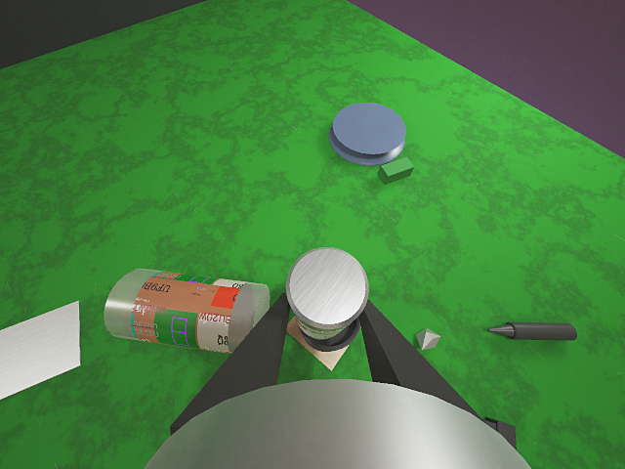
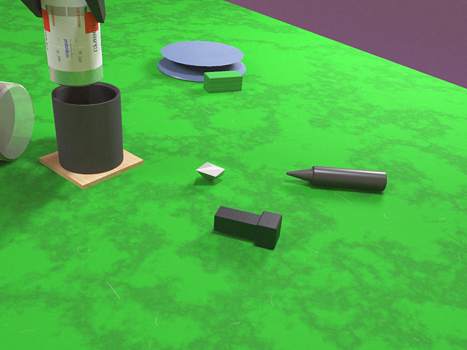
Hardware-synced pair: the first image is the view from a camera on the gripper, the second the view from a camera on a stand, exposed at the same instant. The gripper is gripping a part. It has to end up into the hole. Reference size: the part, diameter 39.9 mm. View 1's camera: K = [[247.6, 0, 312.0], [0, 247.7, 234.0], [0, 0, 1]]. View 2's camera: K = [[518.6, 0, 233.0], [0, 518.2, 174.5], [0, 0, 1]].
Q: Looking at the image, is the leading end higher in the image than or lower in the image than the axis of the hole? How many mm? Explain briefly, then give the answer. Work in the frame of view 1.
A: Leading end at [321, 312], hole at [329, 315]
Gap along the axis ≈ 10.4 mm
Pushed straight in, it lands at [320, 314]
Its miss has a component of 1.3 px toward the top of the picture
Scale that way ≈ 1.27 px/mm
Offset = 1.3 / 1.27 = 1.0 mm
Answer: Higher, 1.0 mm
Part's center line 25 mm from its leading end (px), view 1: [322, 306]
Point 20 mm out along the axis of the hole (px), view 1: [330, 311]
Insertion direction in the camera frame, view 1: [0.00, 0.44, 0.90]
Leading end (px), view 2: [77, 78]
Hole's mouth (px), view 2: [86, 92]
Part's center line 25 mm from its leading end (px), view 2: [74, 47]
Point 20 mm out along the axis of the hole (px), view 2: [84, 68]
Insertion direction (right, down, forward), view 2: [-0.07, 0.86, 0.50]
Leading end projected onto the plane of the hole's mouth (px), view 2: [78, 91]
